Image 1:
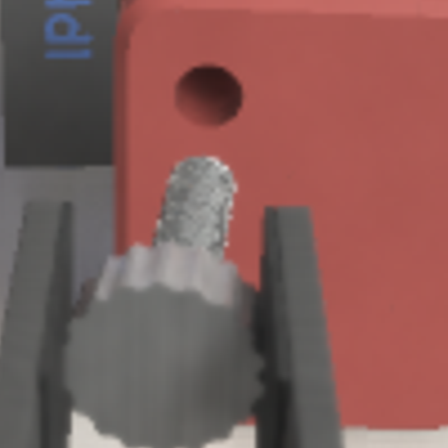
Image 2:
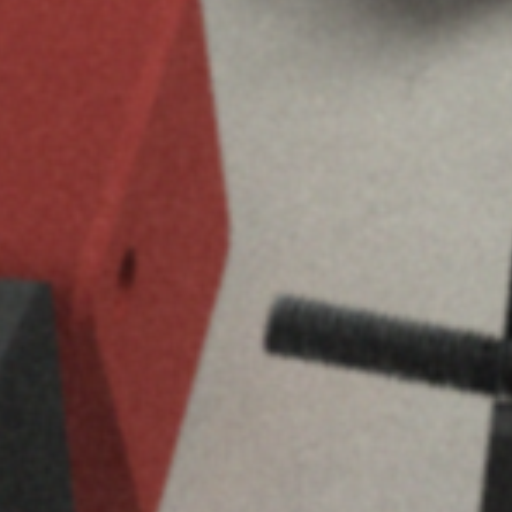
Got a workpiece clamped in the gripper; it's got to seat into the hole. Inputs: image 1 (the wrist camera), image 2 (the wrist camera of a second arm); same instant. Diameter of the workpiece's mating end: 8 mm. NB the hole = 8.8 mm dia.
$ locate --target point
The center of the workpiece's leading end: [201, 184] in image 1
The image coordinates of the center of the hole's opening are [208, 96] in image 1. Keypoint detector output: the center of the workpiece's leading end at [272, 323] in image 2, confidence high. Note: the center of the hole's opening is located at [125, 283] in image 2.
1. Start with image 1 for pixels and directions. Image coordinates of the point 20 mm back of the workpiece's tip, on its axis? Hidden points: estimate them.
[184, 266]
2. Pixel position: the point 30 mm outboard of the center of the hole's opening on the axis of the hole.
[204, 211]
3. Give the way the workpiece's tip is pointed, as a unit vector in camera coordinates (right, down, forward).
[0.13, -0.38, 0.91]
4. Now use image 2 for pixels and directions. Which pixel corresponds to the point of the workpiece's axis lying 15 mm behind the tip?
[394, 347]
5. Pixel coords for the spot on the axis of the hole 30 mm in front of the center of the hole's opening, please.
[375, 321]
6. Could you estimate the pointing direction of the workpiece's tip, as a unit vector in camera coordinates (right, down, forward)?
[-0.97, -0.18, 0.13]
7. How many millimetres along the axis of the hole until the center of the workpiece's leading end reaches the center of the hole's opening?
18 mm
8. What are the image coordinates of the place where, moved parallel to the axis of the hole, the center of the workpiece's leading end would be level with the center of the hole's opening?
[127, 300]
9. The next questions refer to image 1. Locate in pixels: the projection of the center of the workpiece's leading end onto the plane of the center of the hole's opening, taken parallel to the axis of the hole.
[204, 119]
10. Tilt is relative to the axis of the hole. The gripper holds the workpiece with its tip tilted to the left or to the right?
The tip is tilted to the right.
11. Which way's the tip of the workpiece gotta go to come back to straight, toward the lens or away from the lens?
Toward
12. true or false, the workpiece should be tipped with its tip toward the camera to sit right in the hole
true
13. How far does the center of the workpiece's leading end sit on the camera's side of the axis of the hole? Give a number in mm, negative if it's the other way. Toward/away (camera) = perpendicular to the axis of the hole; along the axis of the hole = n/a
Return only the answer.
-3
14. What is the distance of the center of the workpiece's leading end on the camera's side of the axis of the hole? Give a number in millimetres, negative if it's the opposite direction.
-3
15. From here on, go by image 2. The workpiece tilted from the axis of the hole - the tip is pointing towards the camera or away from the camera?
away
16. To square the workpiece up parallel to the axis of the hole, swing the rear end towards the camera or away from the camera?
away
